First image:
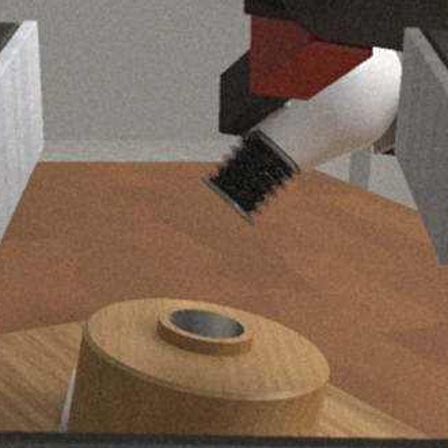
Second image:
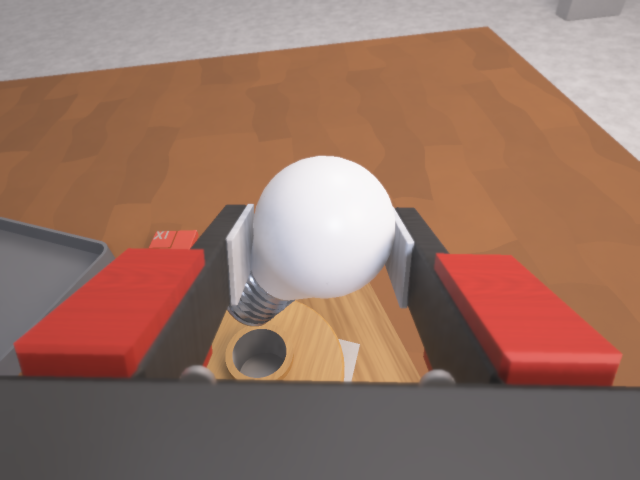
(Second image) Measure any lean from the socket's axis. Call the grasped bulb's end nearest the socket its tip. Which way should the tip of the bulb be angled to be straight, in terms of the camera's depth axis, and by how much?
Toward the camera, 12.1°
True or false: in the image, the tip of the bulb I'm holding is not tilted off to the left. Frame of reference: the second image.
False
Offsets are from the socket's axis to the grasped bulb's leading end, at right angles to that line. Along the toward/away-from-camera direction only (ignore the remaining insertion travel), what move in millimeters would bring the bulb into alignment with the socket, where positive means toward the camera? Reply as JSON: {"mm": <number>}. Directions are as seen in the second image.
{"mm": 0.9}
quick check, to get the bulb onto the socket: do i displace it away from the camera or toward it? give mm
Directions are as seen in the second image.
toward the camera, 0.9 mm
